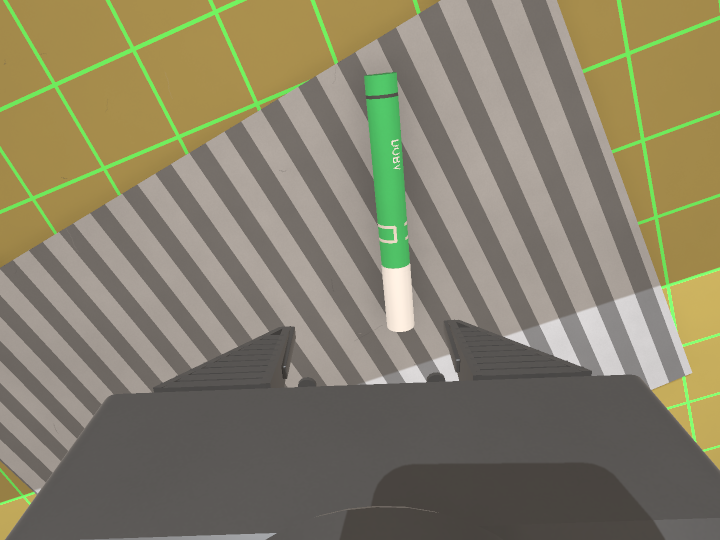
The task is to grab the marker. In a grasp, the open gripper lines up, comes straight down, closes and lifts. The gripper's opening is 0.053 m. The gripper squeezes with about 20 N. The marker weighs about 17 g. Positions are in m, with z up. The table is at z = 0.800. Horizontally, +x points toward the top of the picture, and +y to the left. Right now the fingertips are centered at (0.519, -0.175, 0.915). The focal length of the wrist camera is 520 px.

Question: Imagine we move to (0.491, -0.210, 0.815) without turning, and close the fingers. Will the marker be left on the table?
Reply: Yes

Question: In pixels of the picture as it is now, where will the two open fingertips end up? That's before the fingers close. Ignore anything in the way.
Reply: (381, 286) and (476, 282)

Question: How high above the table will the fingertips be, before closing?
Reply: 0.015 m
